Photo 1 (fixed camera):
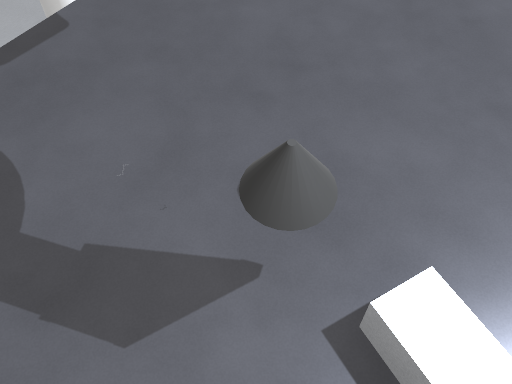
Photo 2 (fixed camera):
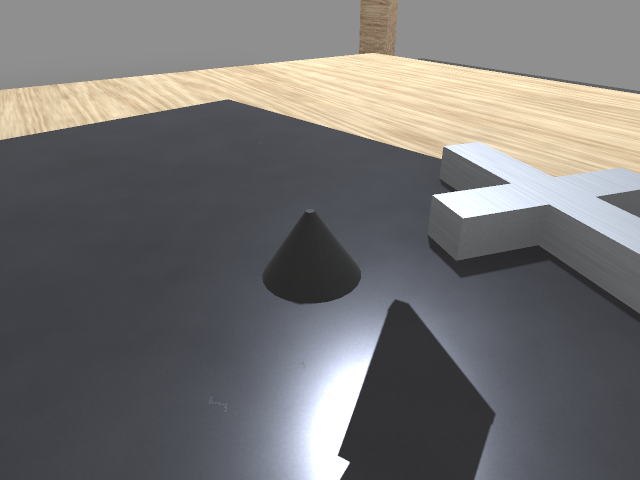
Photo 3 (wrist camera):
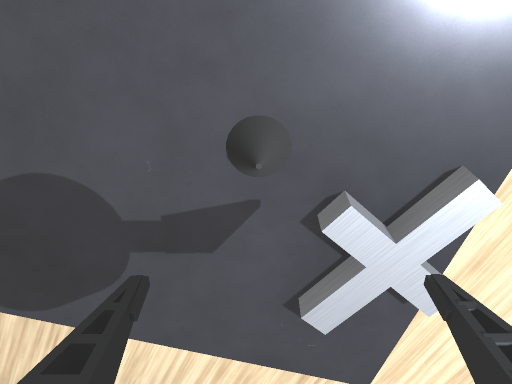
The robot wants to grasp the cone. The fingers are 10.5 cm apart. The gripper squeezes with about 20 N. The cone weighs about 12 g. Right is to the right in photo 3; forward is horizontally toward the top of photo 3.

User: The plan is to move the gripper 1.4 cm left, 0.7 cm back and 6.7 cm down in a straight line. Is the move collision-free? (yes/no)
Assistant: yes
